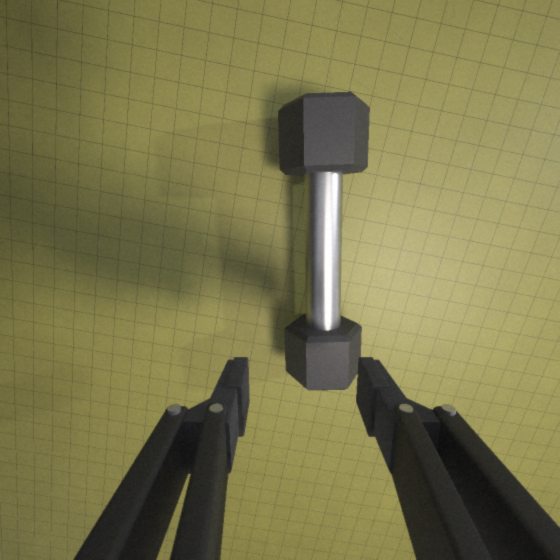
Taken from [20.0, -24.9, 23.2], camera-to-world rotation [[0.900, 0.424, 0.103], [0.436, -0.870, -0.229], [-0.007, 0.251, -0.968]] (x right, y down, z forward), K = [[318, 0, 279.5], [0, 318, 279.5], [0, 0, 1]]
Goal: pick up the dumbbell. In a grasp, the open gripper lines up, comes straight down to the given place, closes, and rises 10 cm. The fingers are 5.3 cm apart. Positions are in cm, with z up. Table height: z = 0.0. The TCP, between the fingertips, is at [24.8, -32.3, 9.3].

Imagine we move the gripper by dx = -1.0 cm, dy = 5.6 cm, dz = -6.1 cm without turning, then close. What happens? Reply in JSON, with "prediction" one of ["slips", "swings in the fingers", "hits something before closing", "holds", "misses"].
{"prediction": "slips"}
